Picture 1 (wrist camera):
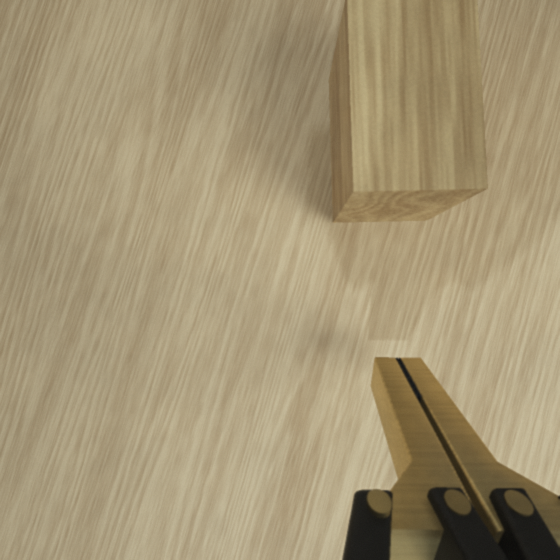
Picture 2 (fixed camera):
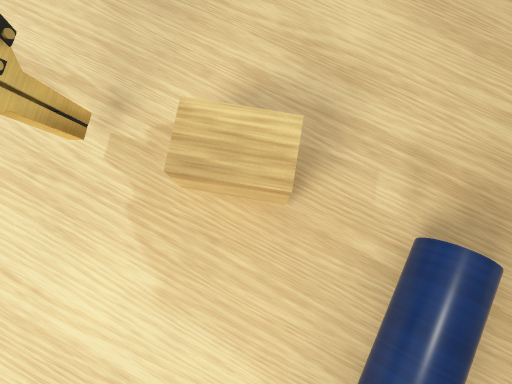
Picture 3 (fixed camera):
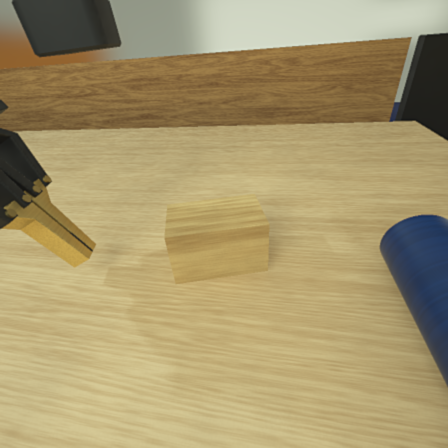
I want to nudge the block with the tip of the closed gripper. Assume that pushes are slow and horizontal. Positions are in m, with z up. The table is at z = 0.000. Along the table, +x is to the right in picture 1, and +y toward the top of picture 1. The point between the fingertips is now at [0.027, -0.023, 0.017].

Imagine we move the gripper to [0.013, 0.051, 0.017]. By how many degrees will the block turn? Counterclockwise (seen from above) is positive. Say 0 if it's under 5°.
-11

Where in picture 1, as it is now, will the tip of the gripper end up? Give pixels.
[354, 167]

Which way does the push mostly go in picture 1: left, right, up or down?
up

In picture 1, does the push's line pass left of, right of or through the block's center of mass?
Left of it

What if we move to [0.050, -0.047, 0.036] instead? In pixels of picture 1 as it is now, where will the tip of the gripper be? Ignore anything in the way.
[499, 472]

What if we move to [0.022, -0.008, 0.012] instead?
[376, 327]

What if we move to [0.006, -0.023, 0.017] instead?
[337, 372]
